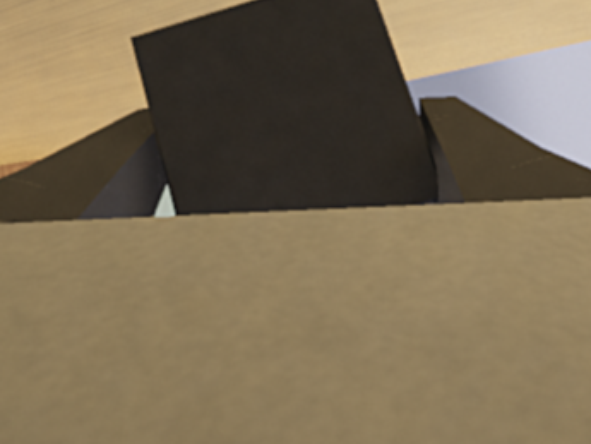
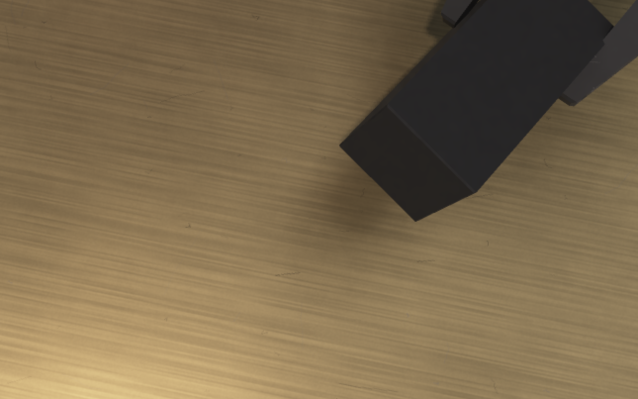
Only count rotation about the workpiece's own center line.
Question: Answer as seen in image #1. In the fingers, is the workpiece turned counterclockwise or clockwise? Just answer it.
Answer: Counterclockwise
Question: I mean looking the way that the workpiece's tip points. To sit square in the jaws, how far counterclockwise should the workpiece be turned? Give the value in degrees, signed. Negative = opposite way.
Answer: -16.0
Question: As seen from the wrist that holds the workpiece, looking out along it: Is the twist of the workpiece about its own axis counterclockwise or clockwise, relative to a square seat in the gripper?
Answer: Counterclockwise
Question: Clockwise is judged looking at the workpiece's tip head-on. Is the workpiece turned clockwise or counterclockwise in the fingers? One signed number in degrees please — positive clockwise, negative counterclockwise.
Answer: 16.0
